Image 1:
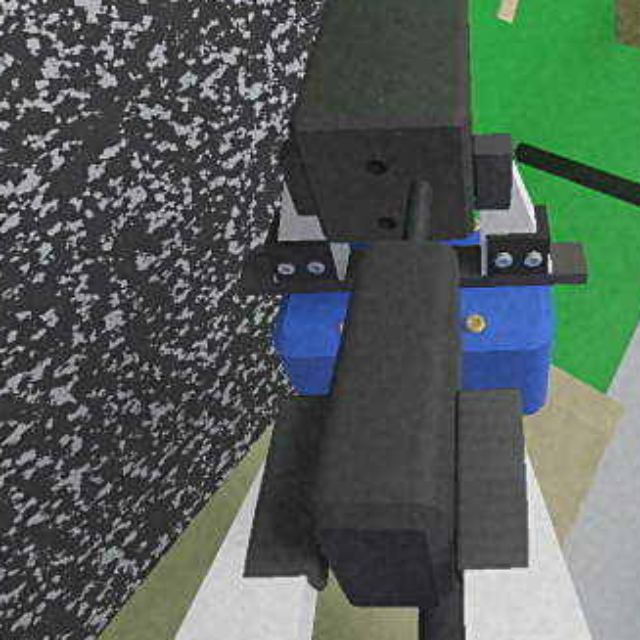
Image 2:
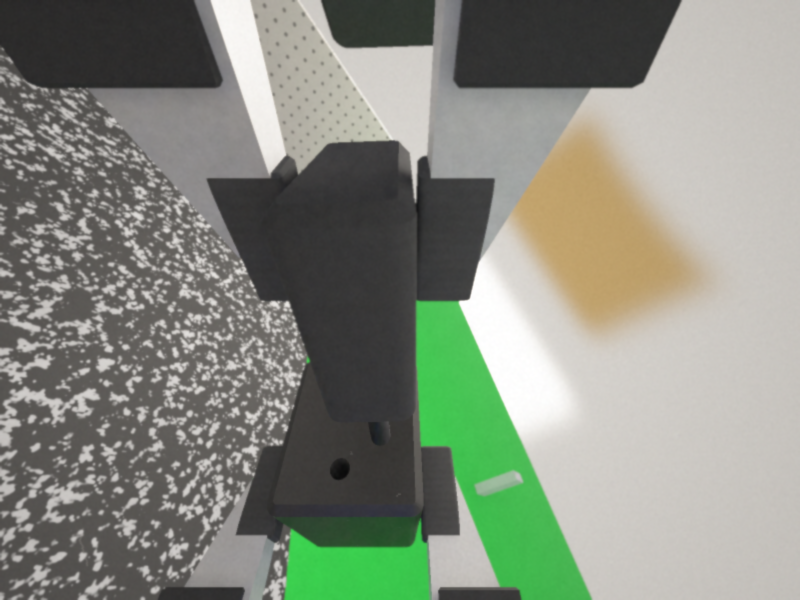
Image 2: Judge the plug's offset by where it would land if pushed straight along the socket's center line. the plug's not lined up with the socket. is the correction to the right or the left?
to the left
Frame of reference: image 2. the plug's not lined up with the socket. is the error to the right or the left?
to the right
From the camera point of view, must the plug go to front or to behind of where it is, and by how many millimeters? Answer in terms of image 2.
To front, 0.7 mm
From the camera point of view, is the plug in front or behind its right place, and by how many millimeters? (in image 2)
Behind, 0.7 mm
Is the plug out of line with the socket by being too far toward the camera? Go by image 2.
No
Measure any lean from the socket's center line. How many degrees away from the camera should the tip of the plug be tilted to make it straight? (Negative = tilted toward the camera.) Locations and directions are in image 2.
6°
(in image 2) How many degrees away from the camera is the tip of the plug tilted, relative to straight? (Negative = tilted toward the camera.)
-6°
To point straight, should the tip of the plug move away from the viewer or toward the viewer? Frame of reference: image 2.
away
